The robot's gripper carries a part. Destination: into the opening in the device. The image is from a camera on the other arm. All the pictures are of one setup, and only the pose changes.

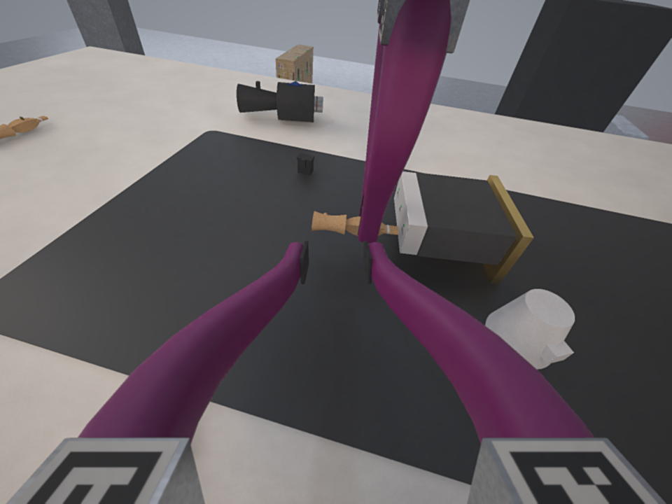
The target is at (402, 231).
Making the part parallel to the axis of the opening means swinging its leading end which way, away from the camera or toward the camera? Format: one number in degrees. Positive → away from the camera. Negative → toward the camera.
0
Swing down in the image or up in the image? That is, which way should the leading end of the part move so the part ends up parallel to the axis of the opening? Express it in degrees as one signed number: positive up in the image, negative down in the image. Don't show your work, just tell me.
0

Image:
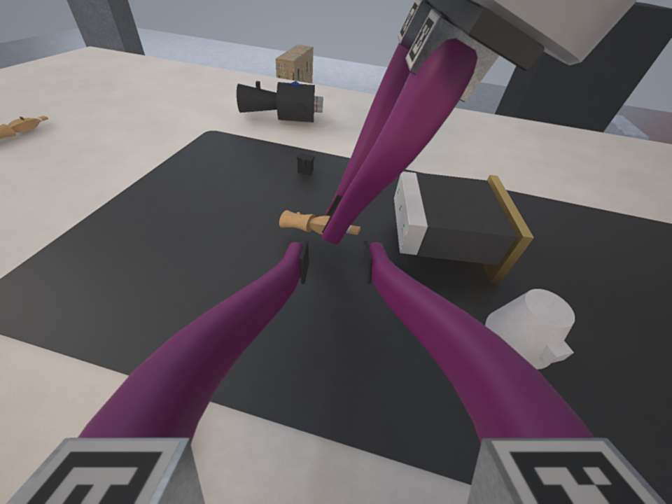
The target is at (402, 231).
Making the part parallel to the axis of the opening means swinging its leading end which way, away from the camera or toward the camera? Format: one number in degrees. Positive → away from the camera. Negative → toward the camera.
21
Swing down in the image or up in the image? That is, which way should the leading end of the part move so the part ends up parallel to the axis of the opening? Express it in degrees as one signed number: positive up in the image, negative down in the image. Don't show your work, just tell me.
2

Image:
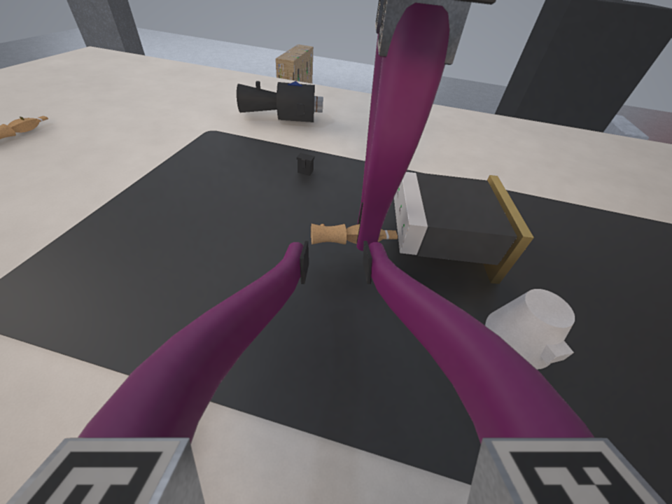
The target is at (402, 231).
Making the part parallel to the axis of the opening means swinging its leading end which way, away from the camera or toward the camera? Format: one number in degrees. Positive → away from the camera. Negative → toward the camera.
-9
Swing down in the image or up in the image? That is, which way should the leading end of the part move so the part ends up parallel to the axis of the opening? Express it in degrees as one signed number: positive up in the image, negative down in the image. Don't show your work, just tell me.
-6

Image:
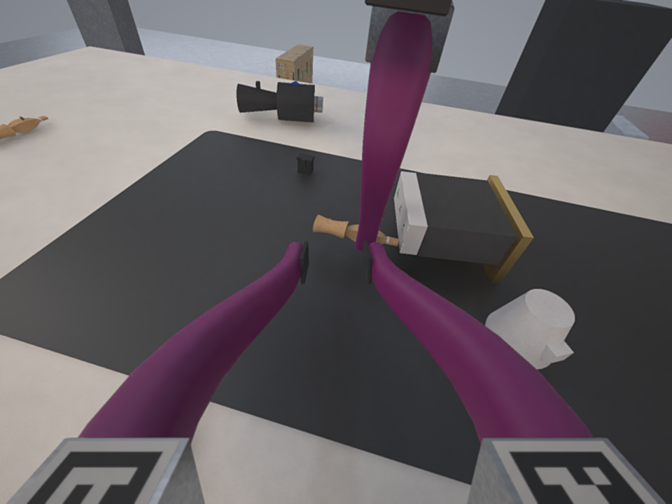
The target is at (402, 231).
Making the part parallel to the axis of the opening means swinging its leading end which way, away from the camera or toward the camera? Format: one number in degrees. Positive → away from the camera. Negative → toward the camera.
8
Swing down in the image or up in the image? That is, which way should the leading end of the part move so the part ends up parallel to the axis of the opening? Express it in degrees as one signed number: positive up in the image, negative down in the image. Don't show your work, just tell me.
7

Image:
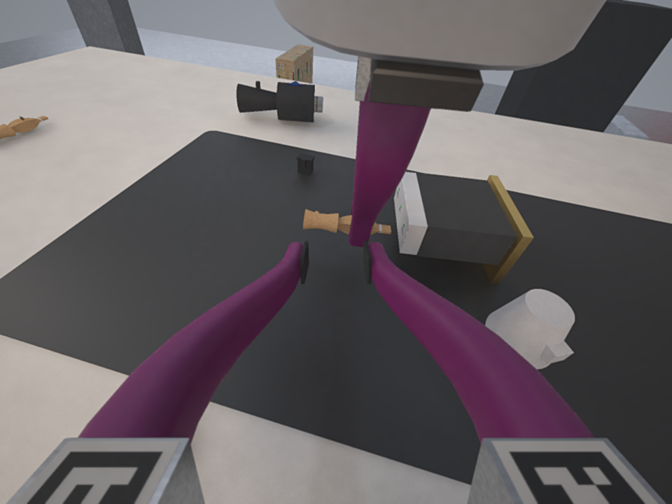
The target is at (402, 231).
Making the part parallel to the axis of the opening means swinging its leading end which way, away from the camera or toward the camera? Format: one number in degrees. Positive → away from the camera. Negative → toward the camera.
-3
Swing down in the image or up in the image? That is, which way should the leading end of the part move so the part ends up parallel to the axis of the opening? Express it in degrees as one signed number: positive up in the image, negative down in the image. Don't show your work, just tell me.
1

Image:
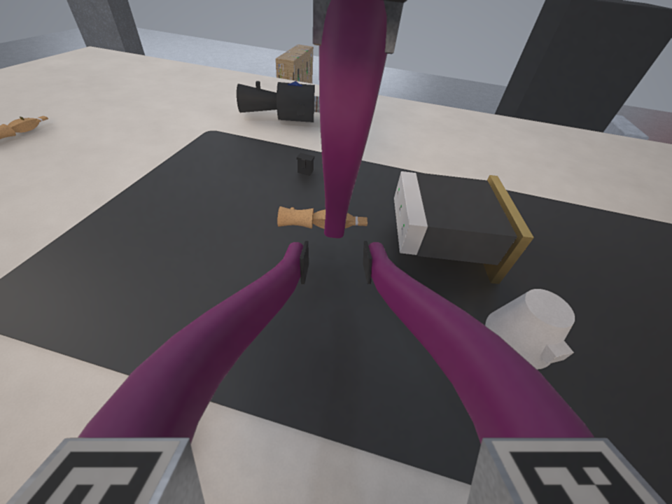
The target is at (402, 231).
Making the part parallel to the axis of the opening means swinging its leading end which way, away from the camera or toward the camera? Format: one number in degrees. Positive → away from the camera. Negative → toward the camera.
-2
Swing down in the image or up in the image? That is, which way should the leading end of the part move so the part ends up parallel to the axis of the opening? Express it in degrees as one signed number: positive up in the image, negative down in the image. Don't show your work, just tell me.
-3

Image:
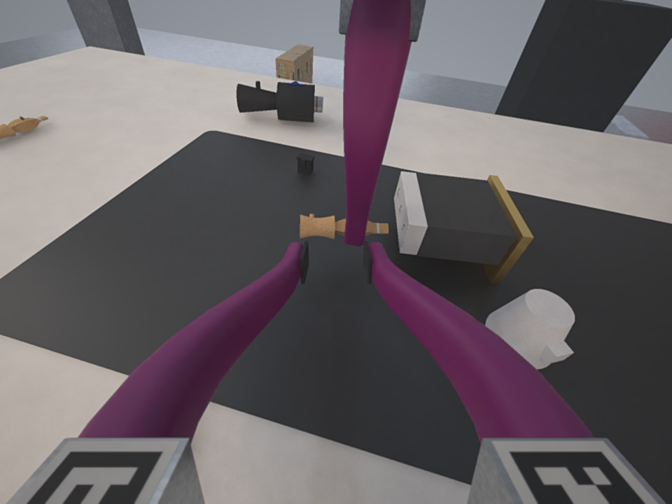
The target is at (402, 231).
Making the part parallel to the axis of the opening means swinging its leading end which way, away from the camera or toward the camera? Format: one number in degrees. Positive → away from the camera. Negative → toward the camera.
-6
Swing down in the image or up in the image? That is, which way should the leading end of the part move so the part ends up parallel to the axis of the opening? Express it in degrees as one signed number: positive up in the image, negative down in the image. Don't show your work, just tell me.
-5

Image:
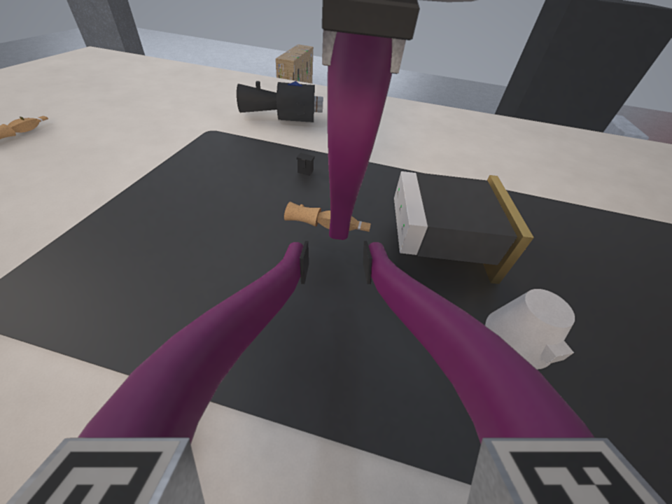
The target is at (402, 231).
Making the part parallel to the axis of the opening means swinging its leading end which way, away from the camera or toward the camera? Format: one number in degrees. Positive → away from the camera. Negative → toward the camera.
6
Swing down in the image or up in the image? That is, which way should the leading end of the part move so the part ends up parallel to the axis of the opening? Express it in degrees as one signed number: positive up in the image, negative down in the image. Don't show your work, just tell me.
5
